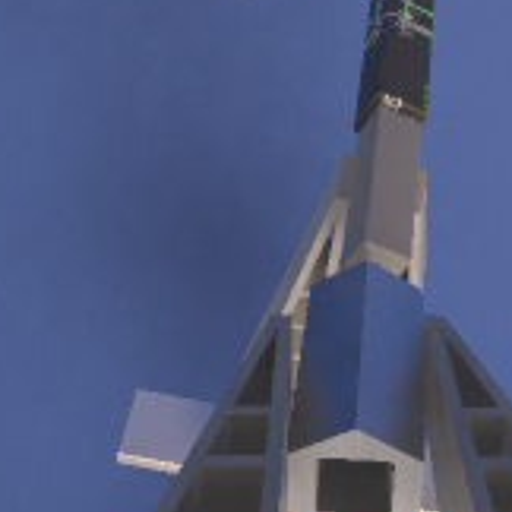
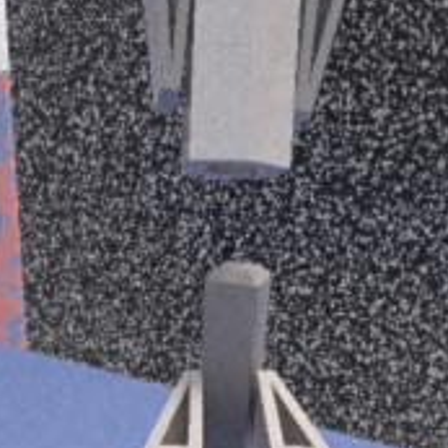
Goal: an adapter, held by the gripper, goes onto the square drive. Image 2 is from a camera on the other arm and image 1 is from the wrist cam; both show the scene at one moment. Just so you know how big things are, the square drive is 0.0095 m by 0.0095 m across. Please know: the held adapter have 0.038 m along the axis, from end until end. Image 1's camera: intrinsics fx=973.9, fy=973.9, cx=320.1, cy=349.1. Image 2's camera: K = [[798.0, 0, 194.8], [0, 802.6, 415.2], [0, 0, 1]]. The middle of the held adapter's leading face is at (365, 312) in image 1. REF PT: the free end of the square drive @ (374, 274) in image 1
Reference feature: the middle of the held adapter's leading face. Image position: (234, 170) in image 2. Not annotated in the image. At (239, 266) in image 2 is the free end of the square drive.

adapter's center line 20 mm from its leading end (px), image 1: (359, 394)
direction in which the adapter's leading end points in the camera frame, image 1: [0.08, -0.61, 0.79]
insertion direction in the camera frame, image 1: [0.11, -0.79, 0.61]
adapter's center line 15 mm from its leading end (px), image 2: (238, 78)
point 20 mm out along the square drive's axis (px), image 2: (247, 142)
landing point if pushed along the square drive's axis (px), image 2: (228, 256)
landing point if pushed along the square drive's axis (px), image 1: (372, 244)
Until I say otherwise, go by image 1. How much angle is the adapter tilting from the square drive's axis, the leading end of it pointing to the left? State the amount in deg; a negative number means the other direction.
+1
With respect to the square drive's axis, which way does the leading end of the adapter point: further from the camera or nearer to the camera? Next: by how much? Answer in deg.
further, 15°
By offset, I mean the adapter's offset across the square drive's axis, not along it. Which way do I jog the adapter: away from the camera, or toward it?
away
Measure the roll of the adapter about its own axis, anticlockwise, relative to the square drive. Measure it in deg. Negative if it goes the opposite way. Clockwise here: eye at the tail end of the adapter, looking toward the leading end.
+27
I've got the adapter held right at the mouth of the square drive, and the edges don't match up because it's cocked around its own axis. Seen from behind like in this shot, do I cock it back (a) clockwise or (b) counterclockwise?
a
